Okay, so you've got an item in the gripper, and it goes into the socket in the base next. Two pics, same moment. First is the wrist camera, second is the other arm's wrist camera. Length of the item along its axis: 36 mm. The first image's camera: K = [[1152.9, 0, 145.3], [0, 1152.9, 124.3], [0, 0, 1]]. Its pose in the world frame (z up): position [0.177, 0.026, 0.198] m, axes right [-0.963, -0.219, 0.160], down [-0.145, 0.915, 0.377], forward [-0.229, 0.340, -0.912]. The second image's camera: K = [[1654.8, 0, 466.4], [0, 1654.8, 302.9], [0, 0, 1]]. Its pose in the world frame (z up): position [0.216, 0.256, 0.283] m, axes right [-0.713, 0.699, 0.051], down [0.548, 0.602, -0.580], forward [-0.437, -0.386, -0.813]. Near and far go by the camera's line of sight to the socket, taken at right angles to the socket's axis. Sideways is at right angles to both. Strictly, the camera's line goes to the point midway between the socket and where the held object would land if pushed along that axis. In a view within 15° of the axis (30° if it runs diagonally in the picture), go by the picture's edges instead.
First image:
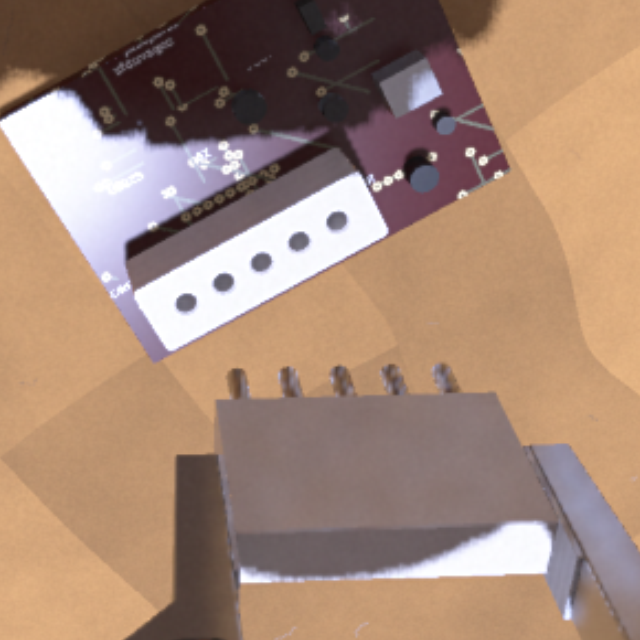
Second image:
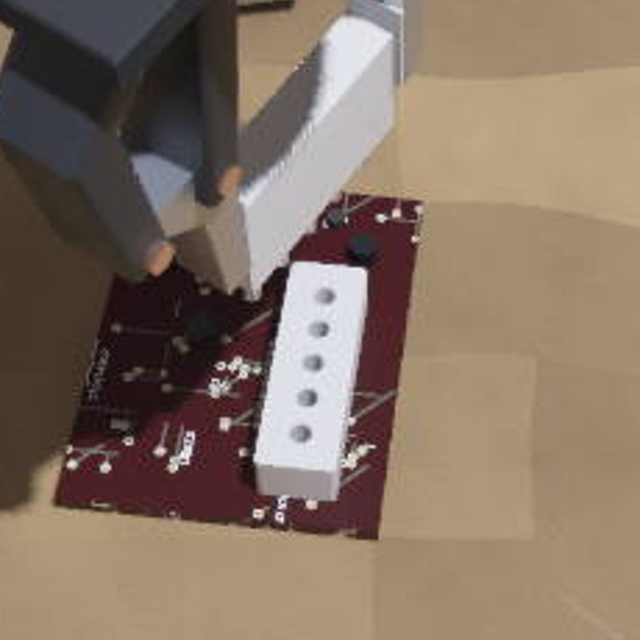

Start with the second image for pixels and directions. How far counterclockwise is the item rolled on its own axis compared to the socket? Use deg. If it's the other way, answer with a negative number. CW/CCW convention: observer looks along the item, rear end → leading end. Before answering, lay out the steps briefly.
Across its leading end, its midline runs from [299, 222] to [314, 231]
Matched to the socket, that would run from [298, 225] to [315, 227]
So it's rolled about 27° clockwise
Final answer: -27

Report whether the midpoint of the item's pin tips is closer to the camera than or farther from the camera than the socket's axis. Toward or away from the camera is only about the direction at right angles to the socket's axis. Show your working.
The second image: leading end at [307, 226], socket at [312, 361]
The first image: leading end at [339, 373], socket at [261, 263]
Let g be the gap along the axis, d the offset away from the second image's camera, and s the offset to the right in the second image
s ≈ 0.0 mm
In the second image it looks 23.7 mm out along the axis: 0.55 g + 0.83 d = 23.7
In the first image it looks 20.5 mm out along the axis: 0.54 g - 0.18 d + 0.82 s = 20.5
Solving: g = 38.9 mm, d = 2.8 mm
Final answer: Farther

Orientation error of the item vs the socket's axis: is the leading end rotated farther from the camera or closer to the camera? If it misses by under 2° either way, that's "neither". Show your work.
If it were straight, the item would be seen about 38° from end-on
It's seen about 31° from end-on
Its rear end leans 38 - 31 = 7° closer to the camera, so its leading end points farther from the camera
Final answer: Farther
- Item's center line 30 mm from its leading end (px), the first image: [383, 516]
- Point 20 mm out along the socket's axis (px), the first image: [291, 320]
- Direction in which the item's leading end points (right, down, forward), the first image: [-0.04, -0.43, 0.90]
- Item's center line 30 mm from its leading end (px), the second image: [298, 130]
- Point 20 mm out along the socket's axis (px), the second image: [310, 301]
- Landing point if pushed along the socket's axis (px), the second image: [312, 349]
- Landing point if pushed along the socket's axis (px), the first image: [274, 254]

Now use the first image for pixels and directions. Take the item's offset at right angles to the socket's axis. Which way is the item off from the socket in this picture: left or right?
right

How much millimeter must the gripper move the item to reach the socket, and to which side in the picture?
2.8 mm to the left
